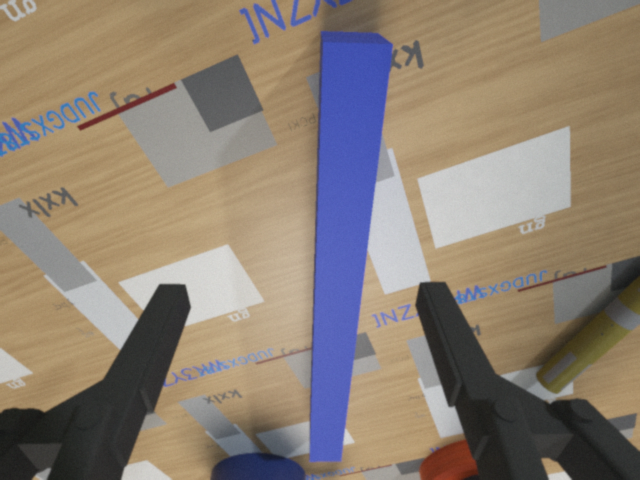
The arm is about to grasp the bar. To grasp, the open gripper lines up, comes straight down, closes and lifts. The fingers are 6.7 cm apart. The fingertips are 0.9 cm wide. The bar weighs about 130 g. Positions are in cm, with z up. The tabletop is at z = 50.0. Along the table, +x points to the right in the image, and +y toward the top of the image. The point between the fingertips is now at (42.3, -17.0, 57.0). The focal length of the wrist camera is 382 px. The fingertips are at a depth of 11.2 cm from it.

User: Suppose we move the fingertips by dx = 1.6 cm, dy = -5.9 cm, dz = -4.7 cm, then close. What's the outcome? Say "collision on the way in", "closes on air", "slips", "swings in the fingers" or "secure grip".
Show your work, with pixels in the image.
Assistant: Open fingertips: (271, 319) and (410, 317)
Their height above the table: 2.3 cm
Way in: clear.
The fingers overlap it by 0.7 cm from their tips.
Width at the pads: 2.0 cm
Once gripped, the pads press on it head-on.
Weight: about 130 g
Center of mass: (333, 309), 0.1 cm horizontally from the middle of where it's gripped
The pads can hold that.
Answer: secure grip

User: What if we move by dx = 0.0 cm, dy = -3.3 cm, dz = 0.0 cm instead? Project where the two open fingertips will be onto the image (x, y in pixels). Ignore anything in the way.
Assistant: (207, 368) and (403, 365)

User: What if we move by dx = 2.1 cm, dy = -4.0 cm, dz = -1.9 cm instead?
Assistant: (273, 338) and (442, 336)

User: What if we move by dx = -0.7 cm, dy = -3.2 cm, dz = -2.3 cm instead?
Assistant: (201, 316) and (373, 314)

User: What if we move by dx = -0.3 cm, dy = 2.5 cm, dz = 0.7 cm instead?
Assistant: (149, 236) and (426, 234)
